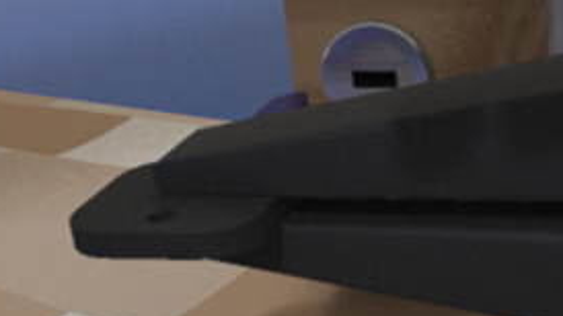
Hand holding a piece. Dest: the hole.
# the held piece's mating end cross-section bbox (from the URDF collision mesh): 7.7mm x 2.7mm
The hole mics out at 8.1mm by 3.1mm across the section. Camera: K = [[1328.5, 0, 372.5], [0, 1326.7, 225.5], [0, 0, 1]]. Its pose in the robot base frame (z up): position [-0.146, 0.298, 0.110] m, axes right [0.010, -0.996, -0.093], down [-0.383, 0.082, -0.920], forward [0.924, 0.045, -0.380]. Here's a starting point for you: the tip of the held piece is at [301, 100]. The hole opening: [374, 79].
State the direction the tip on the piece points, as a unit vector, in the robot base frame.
[0.96, -0.27, 0.00]
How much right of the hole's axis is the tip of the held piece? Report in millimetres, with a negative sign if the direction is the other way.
-10.1
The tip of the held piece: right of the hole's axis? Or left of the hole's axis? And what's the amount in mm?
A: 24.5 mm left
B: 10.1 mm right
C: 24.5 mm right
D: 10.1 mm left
D
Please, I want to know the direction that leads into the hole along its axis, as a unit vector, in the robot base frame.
[0.96, -0.27, 0.00]
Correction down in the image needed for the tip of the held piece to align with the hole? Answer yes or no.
No
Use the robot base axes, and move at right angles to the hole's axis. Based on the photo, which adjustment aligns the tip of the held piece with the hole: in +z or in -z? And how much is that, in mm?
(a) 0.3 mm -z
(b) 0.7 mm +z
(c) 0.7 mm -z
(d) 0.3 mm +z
b
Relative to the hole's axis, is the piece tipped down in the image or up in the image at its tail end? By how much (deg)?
0°
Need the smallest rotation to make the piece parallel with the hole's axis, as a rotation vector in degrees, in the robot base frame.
[0, 0, 0]
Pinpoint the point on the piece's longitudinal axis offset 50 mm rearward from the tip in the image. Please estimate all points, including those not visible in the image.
[178, 215]
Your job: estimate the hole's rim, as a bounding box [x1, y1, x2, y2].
[351, 70, 398, 88]
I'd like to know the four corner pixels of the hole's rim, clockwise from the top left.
[351, 70], [396, 70], [398, 87], [353, 88]
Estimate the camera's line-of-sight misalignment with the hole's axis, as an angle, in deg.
24°
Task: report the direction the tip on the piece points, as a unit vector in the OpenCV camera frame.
[0.28, -0.39, 0.88]
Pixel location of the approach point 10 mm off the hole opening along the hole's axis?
[357, 97]
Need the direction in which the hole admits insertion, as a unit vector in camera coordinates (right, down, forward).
[0.28, -0.39, 0.88]
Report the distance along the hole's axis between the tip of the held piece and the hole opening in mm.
9.4 mm
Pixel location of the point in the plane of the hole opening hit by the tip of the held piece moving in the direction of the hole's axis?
[318, 83]
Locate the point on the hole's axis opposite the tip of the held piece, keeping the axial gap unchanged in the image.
[358, 96]
